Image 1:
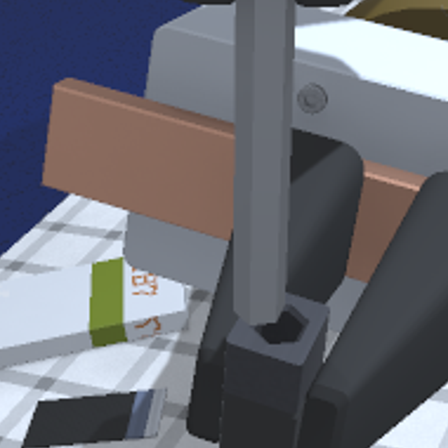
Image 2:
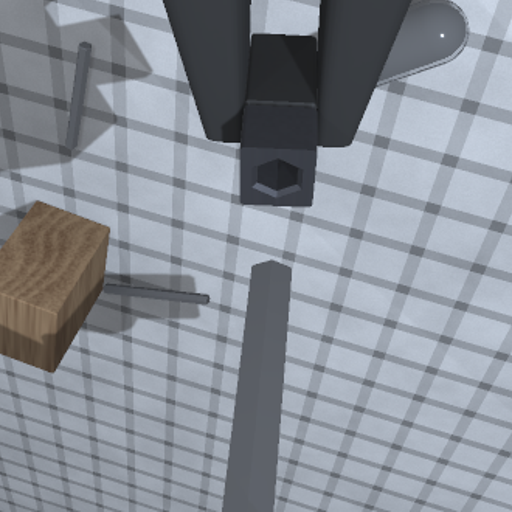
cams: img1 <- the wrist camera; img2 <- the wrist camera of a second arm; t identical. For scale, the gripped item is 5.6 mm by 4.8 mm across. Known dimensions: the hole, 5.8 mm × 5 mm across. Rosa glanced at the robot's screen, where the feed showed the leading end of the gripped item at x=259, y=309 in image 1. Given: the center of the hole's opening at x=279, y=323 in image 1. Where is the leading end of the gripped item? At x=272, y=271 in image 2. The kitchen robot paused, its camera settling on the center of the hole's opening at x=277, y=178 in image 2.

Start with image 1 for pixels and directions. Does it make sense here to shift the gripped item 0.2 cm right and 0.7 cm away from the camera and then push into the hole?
No. Swing the gripped item's tail end 3° right, pivoting on its tip. Then make that move, and push it straight in.
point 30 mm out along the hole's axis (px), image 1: x=301, y=106
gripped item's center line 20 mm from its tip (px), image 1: x=262, y=158
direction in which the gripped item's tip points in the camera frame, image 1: [-0.06, 0.87, 0.48]
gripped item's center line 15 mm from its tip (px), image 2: x=260, y=386
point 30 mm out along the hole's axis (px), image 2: x=266, y=408
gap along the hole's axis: 0.9 cm
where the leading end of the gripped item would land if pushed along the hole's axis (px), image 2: x=274, y=217
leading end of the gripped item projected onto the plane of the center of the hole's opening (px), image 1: x=254, y=368

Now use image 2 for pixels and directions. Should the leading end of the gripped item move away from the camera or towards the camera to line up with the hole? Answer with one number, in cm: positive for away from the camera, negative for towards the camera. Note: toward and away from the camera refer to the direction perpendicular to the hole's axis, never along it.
-0.7
